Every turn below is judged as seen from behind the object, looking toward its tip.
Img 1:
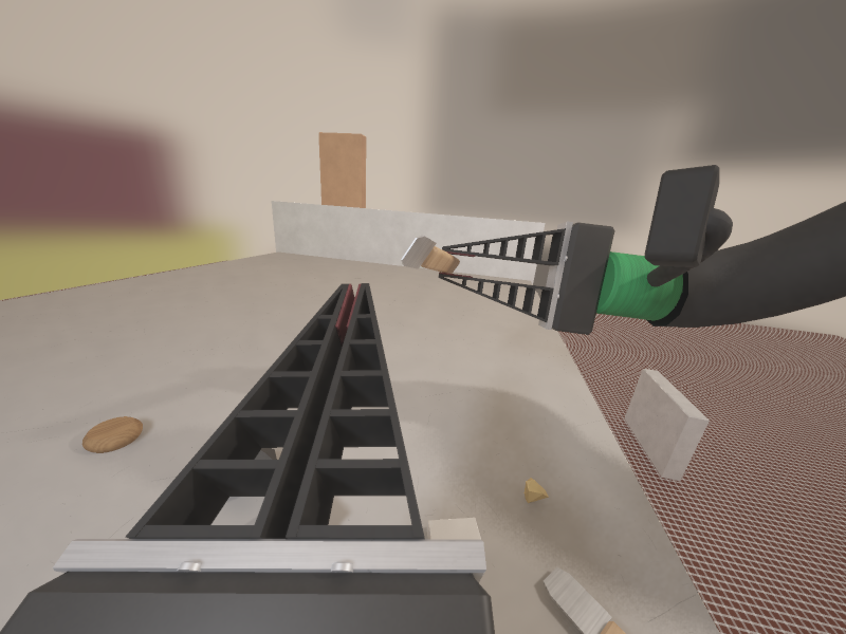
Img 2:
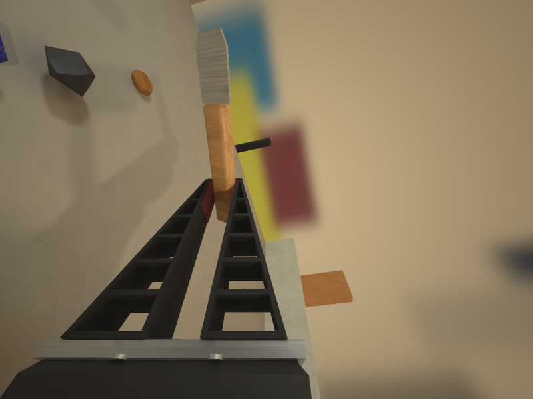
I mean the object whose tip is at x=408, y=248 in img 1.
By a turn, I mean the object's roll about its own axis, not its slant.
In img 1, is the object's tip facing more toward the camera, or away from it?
toward

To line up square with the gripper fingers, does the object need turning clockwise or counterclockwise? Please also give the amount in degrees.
clockwise, 29°
